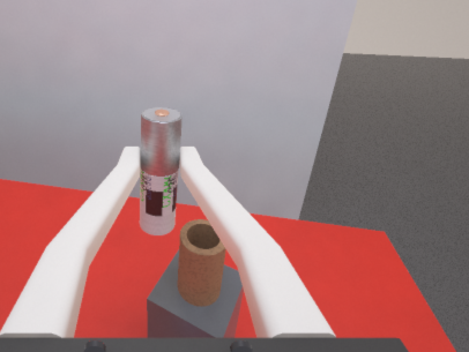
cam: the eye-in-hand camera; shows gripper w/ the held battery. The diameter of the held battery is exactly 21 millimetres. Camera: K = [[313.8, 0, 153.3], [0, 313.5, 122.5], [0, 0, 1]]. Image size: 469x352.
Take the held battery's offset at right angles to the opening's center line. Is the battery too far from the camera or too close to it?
Too close to the camera, by 11.3 mm.

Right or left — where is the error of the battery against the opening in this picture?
Left

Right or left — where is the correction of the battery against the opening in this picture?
Right

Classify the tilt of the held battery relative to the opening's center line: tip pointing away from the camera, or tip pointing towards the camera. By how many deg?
3 degrees towards

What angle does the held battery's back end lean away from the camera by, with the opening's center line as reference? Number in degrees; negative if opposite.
3
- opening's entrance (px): x=203, y=235
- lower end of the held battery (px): x=157, y=223
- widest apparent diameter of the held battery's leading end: 35 px
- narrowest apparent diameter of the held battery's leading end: 24 px
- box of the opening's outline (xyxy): [186, 223, 220, 249]
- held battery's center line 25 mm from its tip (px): x=158, y=188
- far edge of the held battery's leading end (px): x=158, y=212
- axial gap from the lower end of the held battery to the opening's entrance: 18.2 mm
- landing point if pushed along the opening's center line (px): x=156, y=245
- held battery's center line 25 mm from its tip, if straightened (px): x=157, y=189
